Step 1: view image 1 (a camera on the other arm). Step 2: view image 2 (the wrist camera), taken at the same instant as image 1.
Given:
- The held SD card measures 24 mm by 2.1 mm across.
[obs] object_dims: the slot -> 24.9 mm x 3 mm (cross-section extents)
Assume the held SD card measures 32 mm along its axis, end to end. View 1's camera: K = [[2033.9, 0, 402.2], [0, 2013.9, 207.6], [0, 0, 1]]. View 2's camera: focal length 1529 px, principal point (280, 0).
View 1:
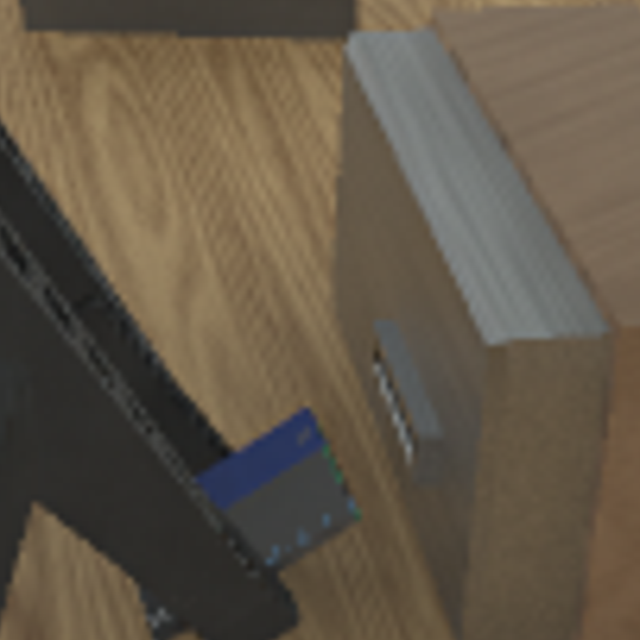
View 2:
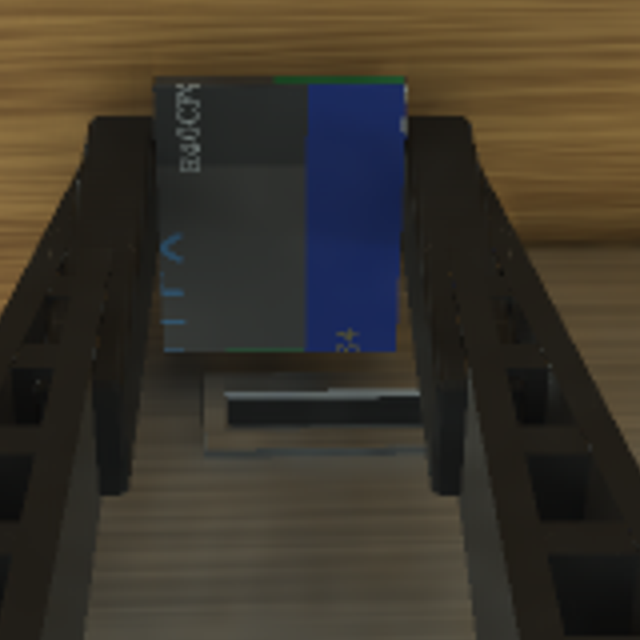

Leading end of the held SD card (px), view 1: (334, 460)
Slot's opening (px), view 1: (393, 401)
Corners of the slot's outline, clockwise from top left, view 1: (375, 346), (413, 442), (412, 460), (374, 363)
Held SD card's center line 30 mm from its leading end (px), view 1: (150, 578)
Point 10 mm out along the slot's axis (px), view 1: (322, 406)
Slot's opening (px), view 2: (343, 409)
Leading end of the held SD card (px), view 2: (280, 346)
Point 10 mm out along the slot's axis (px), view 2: (355, 382)
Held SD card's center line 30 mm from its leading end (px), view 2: (280, 98)
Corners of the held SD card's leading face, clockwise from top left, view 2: (165, 340), (394, 340), (395, 353), (164, 353)
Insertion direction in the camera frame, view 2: [-0.09, 0.51, 0.86]
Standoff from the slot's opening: 9.6 mm
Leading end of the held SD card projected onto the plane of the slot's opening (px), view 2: (272, 374)
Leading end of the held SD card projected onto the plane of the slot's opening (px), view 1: (403, 455)

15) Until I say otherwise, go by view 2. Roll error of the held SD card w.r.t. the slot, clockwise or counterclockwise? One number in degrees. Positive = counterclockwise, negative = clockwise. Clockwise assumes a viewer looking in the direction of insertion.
-4

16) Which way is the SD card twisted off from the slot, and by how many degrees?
Clockwise, 4°

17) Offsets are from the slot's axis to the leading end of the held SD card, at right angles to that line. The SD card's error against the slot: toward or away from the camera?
Away

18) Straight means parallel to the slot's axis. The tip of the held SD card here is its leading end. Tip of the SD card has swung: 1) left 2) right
2

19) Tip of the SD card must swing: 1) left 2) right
1

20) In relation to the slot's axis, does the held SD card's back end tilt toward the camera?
No

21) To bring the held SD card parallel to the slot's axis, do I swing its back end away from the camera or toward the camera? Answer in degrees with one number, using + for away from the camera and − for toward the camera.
-30

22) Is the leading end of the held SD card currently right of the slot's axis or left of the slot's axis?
Left
